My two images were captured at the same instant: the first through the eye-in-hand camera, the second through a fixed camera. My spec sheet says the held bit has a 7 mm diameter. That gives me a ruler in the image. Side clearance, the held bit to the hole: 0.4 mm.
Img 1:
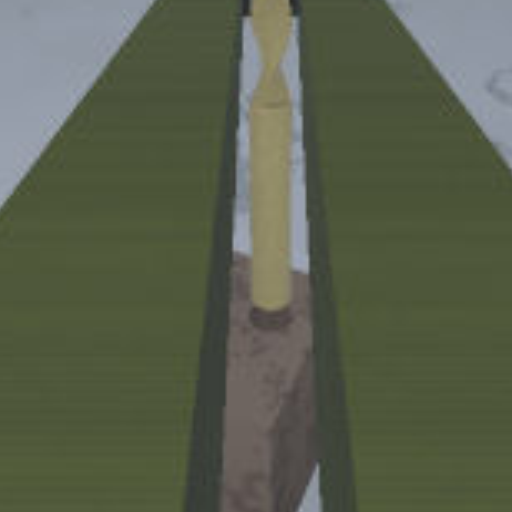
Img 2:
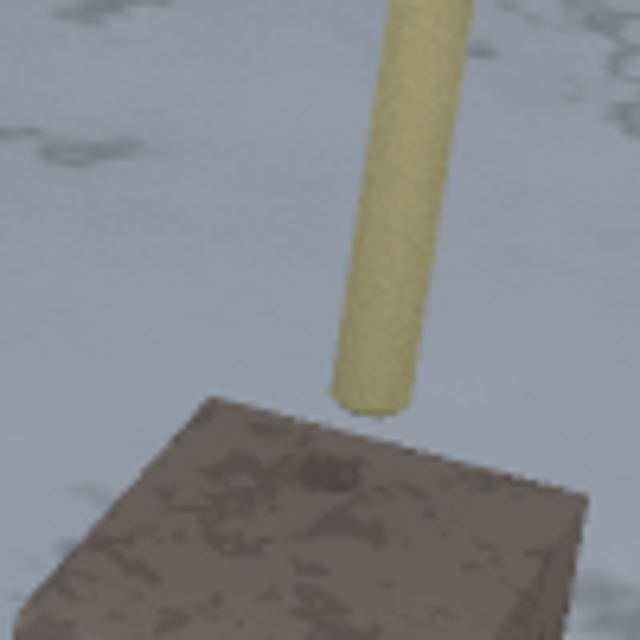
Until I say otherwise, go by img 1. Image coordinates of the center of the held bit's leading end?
[270, 298]
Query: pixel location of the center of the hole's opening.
[270, 316]
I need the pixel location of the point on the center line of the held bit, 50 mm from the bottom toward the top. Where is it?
[270, 41]
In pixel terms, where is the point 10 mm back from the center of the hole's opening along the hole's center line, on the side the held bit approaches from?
[270, 270]
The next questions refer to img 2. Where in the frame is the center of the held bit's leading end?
[369, 403]
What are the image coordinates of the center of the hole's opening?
[318, 472]
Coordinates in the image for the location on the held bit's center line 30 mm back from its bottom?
[420, 75]
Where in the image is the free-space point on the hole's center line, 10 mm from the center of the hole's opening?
[334, 367]
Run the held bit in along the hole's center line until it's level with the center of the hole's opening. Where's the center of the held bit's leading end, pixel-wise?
[358, 476]
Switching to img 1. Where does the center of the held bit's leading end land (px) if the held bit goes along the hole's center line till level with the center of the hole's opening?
[270, 330]
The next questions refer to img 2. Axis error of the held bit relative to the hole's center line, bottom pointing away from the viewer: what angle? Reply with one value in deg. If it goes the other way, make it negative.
0
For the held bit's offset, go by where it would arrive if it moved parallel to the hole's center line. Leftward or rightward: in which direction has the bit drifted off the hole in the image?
Rightward
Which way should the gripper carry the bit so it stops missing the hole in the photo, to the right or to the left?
It should carry it to the left.
